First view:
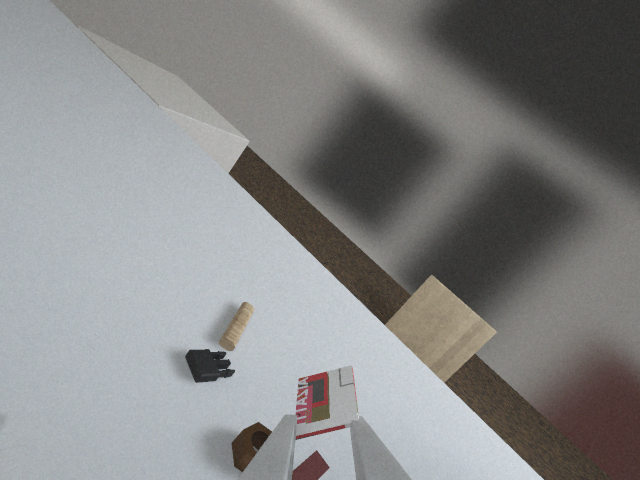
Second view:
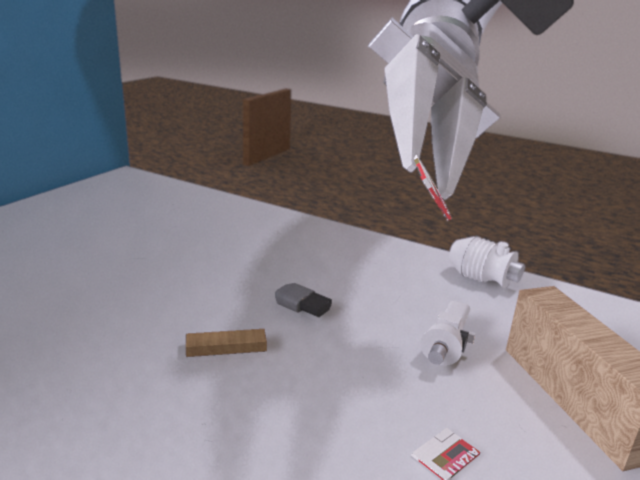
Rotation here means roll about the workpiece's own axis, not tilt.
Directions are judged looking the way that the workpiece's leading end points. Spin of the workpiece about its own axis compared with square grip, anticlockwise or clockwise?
anticlockwise
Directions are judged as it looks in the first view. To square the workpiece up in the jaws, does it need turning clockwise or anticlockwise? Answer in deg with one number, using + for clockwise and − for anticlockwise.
+17.8
